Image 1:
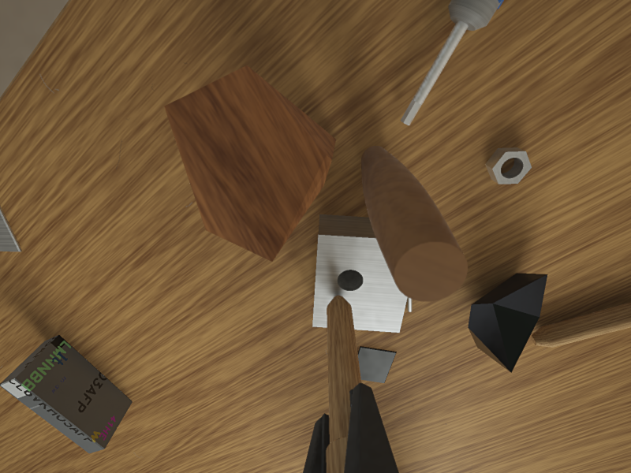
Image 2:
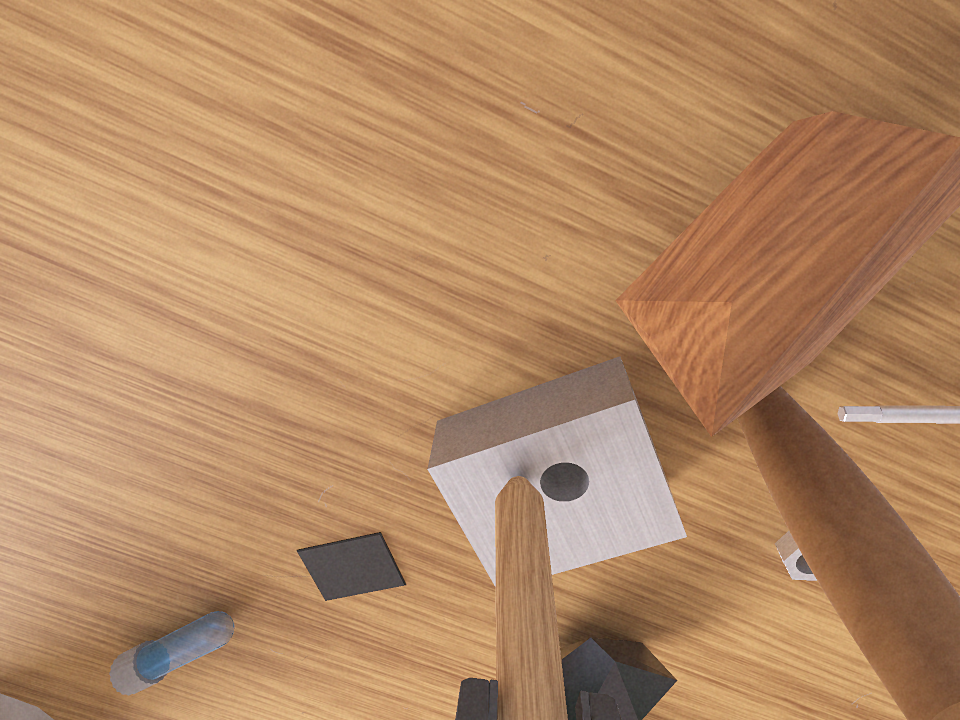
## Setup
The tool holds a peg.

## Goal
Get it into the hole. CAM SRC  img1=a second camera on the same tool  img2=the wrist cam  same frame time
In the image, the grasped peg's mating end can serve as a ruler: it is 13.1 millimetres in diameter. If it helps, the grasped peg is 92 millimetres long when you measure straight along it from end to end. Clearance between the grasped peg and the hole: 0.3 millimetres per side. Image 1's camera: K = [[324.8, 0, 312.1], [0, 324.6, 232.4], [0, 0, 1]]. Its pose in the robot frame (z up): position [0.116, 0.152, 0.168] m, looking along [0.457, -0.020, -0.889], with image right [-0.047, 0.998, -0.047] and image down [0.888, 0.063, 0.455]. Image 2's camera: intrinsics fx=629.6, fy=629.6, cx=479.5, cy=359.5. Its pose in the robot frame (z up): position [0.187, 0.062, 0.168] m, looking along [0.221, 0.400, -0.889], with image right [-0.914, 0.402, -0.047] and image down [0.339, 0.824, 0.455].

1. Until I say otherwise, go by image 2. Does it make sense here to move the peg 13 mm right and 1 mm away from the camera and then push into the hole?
Yes. It's already straight, so go ahead.
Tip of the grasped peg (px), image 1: (338, 299)
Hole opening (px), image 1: (350, 280)
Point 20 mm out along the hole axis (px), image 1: (352, 305)
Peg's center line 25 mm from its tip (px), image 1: (340, 332)
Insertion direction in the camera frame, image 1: [0.05, -0.45, 0.89]
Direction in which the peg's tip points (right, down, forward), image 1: [0.02, -0.43, 0.90]
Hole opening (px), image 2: (564, 482)
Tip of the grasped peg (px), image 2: (518, 484)
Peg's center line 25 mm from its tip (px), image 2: (522, 550)
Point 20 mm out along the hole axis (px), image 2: (570, 532)
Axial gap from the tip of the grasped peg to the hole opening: 2 mm
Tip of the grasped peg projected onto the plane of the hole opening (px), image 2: (518, 480)
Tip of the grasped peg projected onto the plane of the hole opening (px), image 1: (338, 297)
